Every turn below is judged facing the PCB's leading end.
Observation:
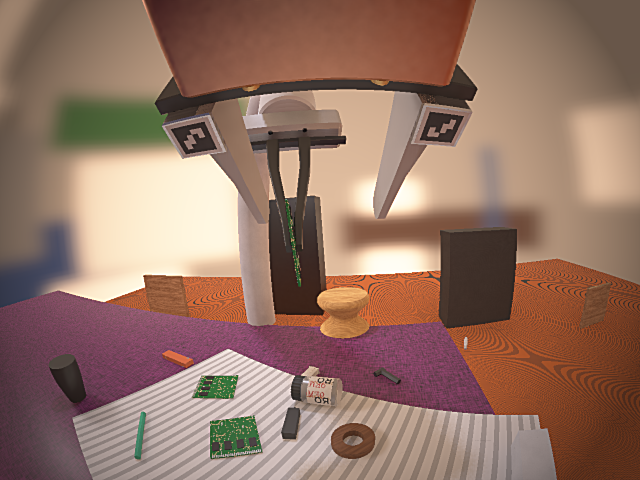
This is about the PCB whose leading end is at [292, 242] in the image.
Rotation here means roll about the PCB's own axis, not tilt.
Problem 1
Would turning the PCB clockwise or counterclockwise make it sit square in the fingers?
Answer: clockwise

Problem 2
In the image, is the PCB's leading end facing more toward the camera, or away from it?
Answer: toward
